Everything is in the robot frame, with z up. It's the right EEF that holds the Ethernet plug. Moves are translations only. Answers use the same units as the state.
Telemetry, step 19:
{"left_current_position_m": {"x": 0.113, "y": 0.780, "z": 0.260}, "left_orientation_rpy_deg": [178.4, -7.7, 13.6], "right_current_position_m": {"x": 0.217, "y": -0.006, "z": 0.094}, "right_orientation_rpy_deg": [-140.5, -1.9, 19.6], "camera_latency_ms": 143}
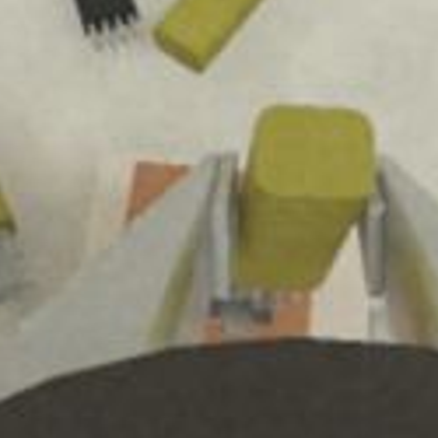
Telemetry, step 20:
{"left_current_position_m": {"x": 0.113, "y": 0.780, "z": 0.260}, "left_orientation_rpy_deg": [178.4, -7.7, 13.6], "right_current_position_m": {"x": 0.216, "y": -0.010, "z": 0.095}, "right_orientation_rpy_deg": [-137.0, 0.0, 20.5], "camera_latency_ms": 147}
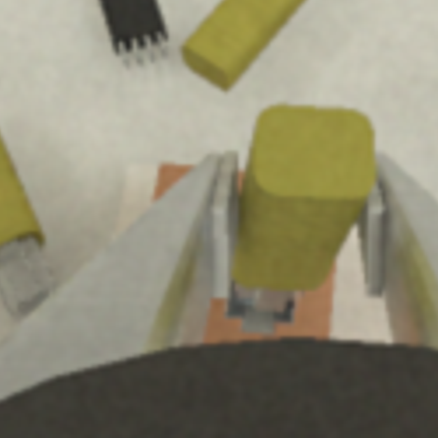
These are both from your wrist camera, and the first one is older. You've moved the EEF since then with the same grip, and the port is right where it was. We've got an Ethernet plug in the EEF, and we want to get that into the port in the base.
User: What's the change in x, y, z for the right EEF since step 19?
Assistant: {"x": -0.001, "y": -0.004, "z": 0.001}
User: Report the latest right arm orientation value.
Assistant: [-137.0, 0.0, 20.5]
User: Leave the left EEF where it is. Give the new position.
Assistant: {"x": 0.113, "y": 0.780, "z": 0.260}
